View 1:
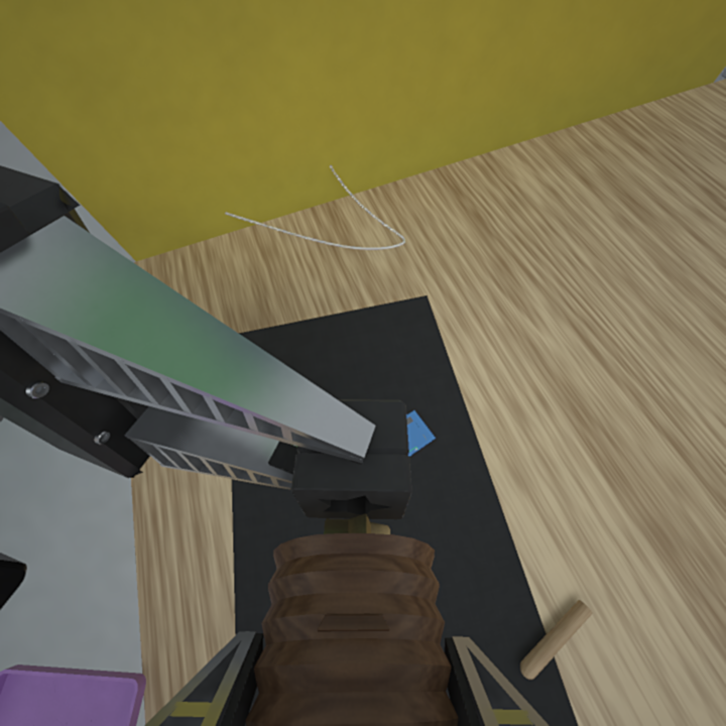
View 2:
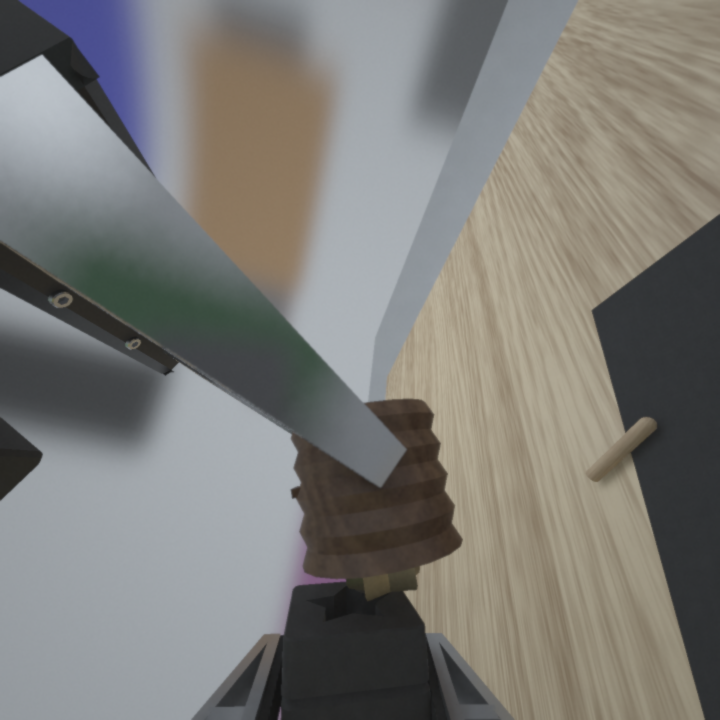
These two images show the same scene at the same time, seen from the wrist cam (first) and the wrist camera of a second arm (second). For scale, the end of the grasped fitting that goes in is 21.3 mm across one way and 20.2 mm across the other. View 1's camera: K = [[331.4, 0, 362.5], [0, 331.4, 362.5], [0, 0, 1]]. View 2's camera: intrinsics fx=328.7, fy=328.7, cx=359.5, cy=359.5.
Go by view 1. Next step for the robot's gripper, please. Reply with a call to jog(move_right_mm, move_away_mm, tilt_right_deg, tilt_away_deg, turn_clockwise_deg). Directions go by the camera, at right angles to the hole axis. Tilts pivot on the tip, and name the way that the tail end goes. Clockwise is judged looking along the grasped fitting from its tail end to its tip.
jog(-0.8, -10.0, -1, 7, -1)
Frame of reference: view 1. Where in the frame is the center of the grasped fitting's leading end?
(354, 525)
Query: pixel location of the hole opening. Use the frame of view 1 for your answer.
(352, 506)
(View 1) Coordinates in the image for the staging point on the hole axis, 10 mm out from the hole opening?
(351, 543)
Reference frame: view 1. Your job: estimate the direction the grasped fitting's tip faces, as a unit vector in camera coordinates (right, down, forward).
[-0.01, -0.71, 0.71]
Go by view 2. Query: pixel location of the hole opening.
(349, 602)
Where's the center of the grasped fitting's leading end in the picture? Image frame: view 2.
(386, 584)
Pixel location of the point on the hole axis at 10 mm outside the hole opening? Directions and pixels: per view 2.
(349, 558)
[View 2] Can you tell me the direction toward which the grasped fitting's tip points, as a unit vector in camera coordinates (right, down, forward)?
[0.16, 0.94, -0.30]
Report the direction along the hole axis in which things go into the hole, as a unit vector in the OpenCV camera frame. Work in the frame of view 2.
[0.03, 0.96, -0.29]
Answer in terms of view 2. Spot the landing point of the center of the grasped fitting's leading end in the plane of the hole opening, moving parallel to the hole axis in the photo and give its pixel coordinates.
(387, 598)
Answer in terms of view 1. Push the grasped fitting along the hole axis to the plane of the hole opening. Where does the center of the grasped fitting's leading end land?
(355, 514)
